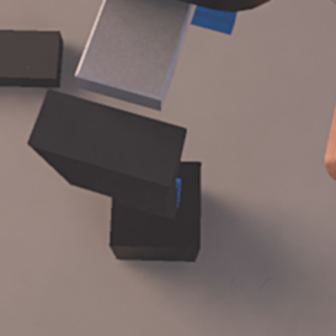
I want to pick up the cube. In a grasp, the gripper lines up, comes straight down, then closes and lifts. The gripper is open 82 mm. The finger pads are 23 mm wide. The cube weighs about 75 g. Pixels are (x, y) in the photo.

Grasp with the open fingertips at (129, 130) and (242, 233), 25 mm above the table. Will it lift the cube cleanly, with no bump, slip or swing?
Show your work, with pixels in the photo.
Way in: clear.
The fingers overlap it by 19 mm from their tips.
They meet a corner or a slope.
That's too steep for friction to hold.
Answer: No
